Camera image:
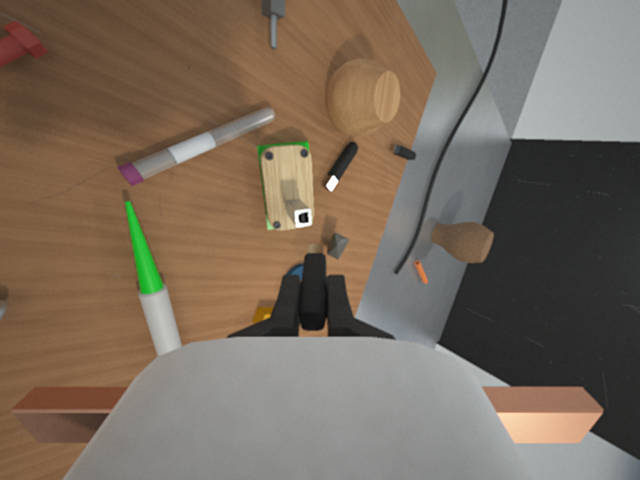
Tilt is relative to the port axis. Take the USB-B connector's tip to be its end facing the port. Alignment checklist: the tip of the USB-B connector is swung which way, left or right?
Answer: right

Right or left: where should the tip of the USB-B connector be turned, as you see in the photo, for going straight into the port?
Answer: left

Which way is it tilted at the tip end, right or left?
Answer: right

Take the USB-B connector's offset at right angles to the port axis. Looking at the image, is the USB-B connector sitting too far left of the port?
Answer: Yes

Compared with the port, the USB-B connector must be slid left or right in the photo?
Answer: Right
